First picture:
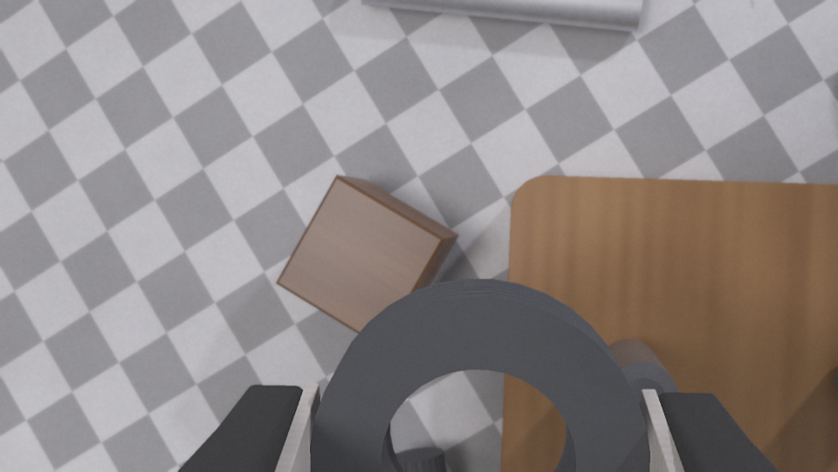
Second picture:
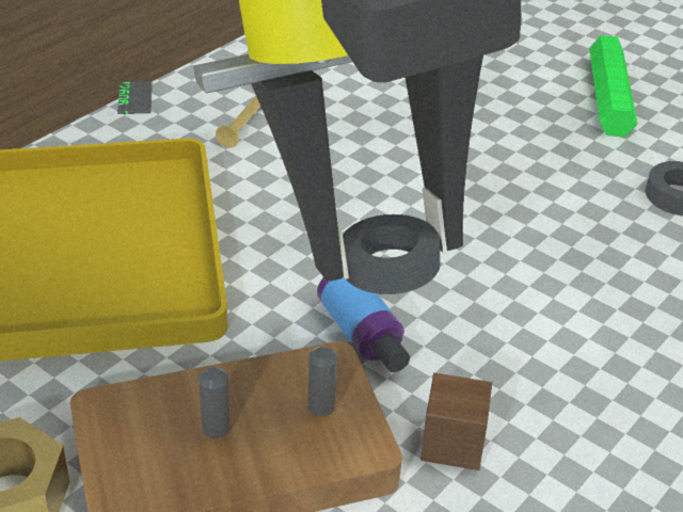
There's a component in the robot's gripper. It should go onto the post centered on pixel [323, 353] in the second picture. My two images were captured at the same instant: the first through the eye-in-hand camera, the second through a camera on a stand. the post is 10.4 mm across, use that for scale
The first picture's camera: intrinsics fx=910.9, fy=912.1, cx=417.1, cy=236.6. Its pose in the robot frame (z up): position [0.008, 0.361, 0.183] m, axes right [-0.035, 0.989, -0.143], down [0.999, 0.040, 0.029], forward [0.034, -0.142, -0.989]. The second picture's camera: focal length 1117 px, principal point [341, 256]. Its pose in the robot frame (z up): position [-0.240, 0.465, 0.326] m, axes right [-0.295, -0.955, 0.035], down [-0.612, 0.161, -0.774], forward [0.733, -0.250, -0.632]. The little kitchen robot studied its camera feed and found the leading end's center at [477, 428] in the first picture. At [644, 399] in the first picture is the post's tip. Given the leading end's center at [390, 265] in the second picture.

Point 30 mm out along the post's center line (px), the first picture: [670, 452]
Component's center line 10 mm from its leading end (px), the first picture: [478, 464]
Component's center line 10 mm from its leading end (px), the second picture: [389, 241]
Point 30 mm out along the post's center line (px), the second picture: [325, 290]
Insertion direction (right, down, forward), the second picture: [-0.04, 0.77, 0.63]
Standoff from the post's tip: 39.0 mm
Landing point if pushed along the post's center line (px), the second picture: [383, 348]
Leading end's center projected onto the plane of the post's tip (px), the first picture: [497, 367]
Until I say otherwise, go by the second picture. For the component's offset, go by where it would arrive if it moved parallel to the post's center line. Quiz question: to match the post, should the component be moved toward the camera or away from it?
Toward it
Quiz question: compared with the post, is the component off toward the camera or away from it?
Away from it
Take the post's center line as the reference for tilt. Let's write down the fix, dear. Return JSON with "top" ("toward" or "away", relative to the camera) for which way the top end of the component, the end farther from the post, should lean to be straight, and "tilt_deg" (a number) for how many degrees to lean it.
{"top": "toward", "tilt_deg": 5}
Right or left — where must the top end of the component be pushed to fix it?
It must be pushed to the right.
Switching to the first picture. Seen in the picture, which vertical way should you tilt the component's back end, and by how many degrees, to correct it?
Up, 7°
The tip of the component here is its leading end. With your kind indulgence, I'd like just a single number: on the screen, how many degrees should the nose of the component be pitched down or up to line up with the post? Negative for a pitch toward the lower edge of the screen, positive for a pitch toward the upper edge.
-7°
